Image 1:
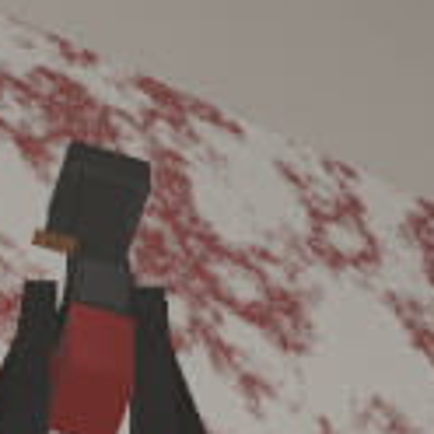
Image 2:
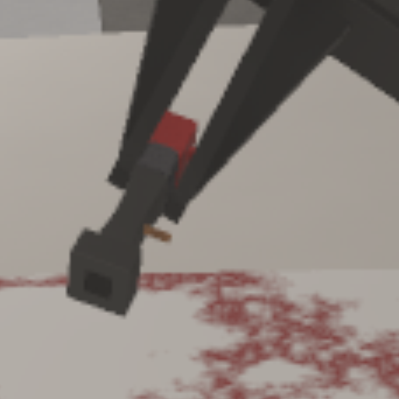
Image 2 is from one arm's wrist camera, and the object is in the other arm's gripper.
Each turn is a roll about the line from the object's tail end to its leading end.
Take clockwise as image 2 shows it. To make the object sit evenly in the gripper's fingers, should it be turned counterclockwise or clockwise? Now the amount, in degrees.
Clockwise, 15°

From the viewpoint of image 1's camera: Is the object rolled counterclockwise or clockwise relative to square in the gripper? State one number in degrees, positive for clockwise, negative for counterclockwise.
15

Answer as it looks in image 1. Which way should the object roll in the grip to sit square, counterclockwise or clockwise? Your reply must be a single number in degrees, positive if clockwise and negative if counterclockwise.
-15
